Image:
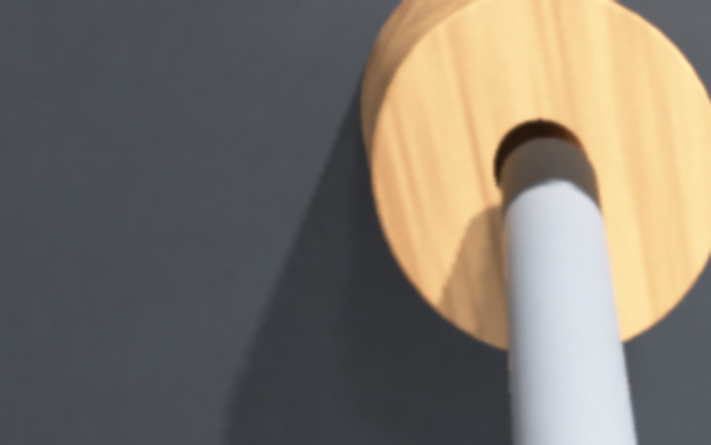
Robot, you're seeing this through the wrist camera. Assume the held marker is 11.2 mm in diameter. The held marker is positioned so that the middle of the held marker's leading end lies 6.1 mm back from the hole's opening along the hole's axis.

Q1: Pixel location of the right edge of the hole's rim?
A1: x=590, y=167
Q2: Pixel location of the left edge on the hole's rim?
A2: x=492, y=173
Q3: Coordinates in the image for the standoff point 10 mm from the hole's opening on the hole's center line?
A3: x=554, y=187
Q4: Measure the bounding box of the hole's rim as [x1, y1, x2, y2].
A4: [492, 118, 590, 220]
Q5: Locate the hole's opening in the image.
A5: x=542, y=170
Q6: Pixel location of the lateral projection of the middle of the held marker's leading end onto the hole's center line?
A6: x=549, y=180
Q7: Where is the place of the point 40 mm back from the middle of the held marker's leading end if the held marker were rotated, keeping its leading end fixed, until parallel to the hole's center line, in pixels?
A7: x=610, y=265
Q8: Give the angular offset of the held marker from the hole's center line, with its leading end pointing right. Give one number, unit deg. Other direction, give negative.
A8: 6
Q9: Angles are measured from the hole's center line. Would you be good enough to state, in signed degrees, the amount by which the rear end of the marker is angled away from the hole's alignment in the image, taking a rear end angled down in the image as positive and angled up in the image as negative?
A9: +17°
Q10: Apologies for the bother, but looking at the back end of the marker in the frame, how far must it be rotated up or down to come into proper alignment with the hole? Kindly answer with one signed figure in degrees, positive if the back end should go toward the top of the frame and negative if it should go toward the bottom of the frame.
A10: +17°
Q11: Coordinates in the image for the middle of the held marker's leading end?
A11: x=549, y=180
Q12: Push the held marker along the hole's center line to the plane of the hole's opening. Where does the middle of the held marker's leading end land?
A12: x=542, y=170
